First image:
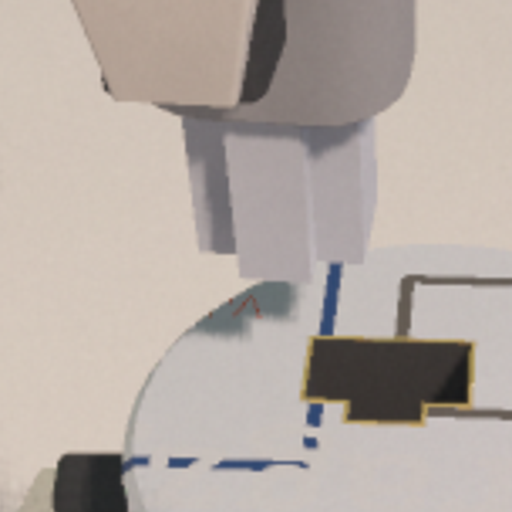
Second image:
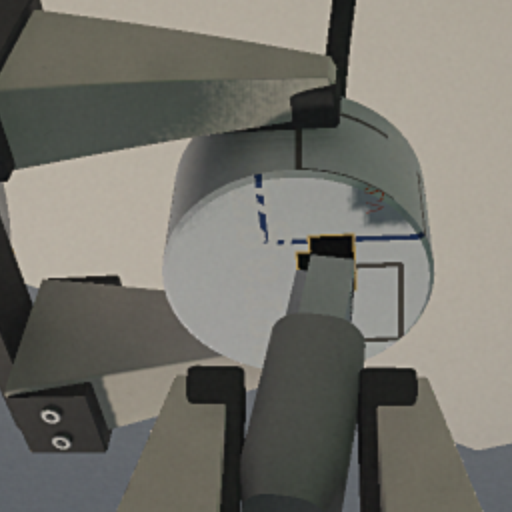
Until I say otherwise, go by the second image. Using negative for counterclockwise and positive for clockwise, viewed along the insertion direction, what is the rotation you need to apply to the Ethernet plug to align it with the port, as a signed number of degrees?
-4°
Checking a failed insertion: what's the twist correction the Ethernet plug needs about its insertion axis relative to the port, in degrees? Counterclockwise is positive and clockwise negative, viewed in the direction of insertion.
4°
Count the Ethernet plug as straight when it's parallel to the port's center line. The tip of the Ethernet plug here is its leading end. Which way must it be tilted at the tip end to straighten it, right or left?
left
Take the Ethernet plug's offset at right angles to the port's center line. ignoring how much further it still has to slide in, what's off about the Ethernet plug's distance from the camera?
it's too close
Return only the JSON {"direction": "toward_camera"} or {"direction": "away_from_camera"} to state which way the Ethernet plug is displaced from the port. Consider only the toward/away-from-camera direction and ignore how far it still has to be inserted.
{"direction": "toward_camera"}
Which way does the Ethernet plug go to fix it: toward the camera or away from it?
Away from the camera, 7 mm.
